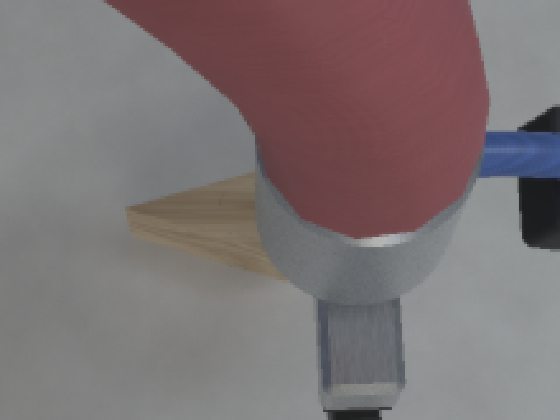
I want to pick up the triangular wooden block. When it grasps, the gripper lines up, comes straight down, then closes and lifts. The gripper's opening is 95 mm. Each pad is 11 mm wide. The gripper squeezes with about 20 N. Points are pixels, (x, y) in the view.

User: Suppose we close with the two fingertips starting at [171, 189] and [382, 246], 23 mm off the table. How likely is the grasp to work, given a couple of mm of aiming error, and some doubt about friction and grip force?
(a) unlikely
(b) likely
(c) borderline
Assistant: c
